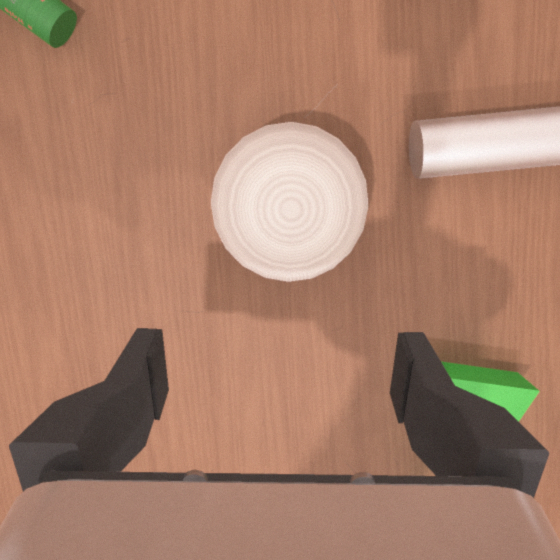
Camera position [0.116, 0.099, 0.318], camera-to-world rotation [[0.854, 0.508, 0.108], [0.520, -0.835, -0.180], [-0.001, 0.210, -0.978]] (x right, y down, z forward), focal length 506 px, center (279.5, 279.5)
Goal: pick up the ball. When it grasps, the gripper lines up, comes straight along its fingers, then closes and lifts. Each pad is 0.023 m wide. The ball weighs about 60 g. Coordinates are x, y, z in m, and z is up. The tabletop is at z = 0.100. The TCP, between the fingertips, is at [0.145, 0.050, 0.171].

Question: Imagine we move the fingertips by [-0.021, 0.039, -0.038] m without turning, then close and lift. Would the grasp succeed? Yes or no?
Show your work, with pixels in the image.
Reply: Open fingertips: [188, 206] and [382, 209]
Their height above the table: 0.034 m
Way in: clear.
The fingers overlap it by 0.024 m from their tips.
Width at the pads: 0.056 m
Once gripped, the pads press on it about 10° from head-on.
Weight: about 60 g
Center of mass: [289, 203]
The pads can hold that.
Answer: Yes
